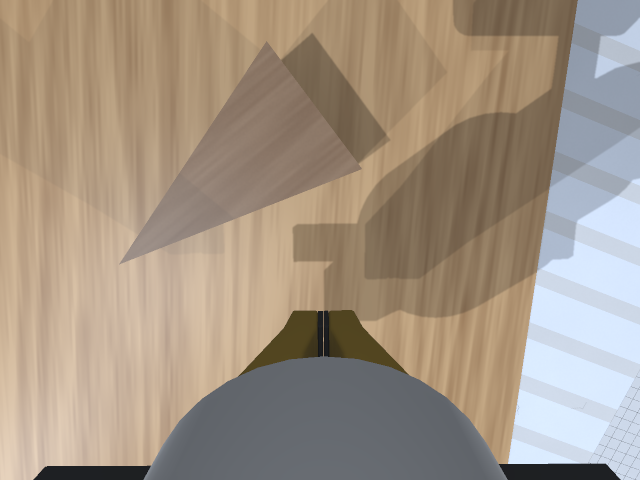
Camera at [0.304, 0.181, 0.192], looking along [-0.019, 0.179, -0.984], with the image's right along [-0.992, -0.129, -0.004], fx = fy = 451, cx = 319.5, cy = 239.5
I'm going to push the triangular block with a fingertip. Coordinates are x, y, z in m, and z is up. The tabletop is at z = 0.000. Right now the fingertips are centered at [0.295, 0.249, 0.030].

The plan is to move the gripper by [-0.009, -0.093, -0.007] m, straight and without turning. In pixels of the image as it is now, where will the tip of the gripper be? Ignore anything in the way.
[383, 93]

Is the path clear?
No

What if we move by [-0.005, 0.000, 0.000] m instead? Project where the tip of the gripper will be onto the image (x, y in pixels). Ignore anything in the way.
[335, 342]

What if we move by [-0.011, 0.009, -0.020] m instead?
[346, 345]
